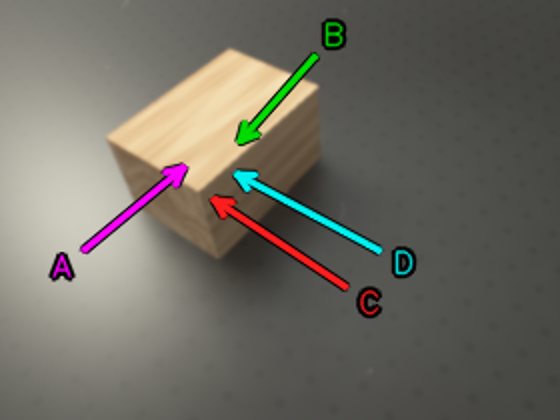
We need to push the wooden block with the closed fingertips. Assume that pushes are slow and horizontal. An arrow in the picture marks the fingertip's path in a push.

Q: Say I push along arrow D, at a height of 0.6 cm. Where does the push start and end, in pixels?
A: From (378, 250) to (237, 174)

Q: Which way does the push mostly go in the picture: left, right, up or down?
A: left

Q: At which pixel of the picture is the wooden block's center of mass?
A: (224, 148)

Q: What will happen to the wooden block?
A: It slides along with almost no turn.
